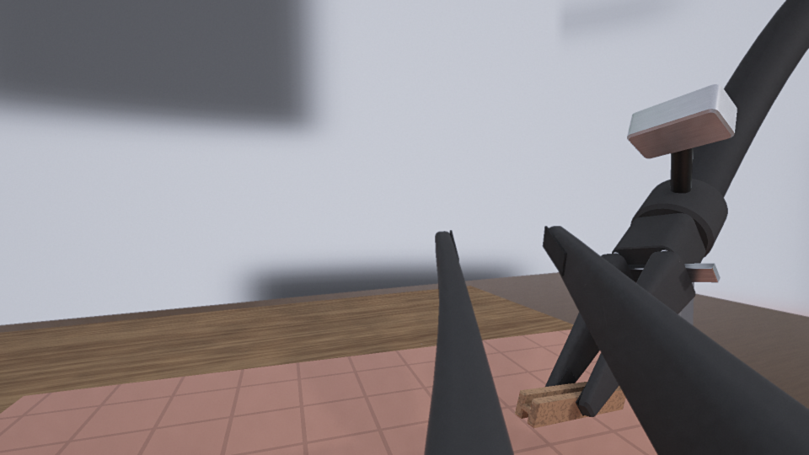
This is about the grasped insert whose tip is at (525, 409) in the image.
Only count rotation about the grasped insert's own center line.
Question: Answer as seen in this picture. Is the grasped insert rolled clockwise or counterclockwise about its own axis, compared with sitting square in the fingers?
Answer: clockwise
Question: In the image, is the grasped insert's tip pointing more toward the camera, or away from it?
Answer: toward
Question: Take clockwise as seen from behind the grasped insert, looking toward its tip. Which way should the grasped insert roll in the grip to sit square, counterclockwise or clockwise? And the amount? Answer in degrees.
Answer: clockwise, 15°
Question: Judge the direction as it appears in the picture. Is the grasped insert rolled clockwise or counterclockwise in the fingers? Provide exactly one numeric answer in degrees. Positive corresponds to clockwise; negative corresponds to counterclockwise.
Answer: 15
